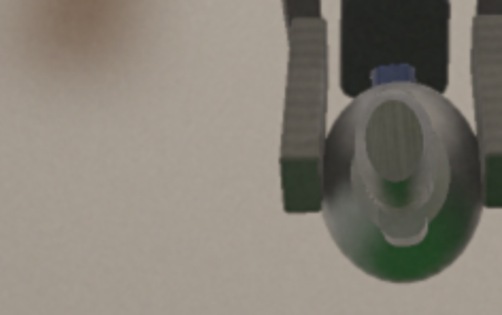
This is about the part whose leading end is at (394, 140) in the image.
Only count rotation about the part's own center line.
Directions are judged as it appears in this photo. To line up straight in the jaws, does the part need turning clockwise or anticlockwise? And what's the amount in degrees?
4.3 deg clockwise

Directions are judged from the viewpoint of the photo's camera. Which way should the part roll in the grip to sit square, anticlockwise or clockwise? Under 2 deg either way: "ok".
clockwise
